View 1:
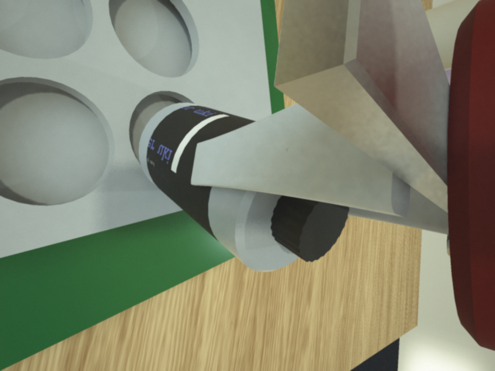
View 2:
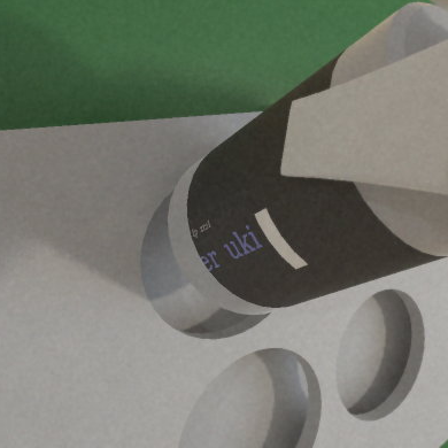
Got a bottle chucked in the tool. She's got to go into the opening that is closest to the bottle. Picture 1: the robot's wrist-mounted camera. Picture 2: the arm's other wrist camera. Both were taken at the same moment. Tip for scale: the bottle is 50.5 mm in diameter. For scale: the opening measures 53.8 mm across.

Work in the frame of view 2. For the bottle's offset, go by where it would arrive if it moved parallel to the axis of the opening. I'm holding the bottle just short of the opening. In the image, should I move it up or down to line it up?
down
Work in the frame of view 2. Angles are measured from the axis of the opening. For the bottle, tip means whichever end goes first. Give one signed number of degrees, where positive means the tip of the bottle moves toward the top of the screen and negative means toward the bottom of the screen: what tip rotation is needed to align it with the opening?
20.8
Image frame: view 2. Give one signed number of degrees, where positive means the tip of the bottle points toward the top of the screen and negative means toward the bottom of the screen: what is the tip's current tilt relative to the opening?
-20.8
